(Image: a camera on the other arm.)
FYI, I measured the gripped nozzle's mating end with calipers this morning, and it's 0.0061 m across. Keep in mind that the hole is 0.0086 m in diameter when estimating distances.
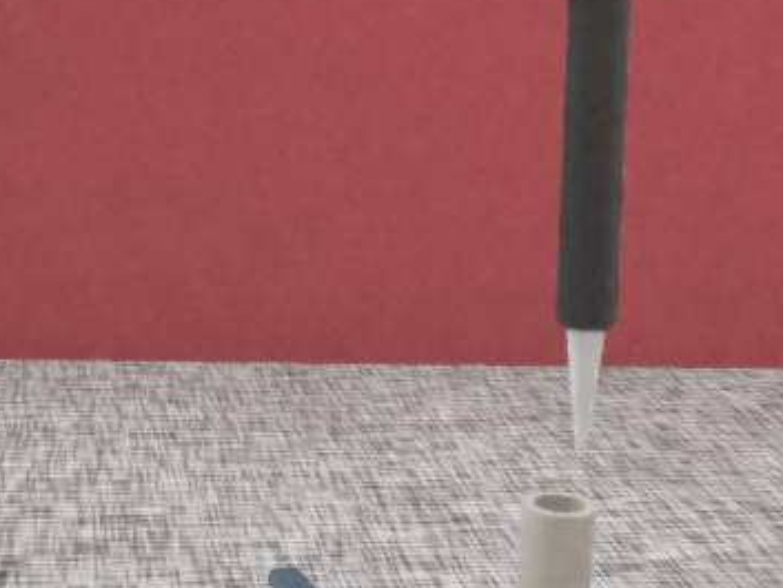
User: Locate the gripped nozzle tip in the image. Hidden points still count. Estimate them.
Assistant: (580, 456)
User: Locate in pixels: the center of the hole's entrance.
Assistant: (559, 503)
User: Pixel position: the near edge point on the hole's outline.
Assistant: (558, 512)
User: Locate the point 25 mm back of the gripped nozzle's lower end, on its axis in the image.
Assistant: (587, 298)
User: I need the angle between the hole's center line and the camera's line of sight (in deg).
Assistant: 71
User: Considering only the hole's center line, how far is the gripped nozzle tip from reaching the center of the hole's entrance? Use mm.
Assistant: 10.2 mm
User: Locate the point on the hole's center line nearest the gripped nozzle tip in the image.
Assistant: (564, 442)
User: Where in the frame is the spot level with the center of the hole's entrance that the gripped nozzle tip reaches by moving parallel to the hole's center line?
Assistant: (575, 519)
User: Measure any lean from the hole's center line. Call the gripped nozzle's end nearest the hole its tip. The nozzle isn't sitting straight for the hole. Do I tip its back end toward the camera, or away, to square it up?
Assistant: Toward
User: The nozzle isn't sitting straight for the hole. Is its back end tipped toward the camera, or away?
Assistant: Away
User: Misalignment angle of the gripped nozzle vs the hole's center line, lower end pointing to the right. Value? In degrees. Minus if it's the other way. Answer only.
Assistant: 2
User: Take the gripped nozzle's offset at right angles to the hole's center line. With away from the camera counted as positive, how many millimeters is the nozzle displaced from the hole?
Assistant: -6.4 mm
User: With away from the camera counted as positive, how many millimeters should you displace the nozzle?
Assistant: 6.4 mm
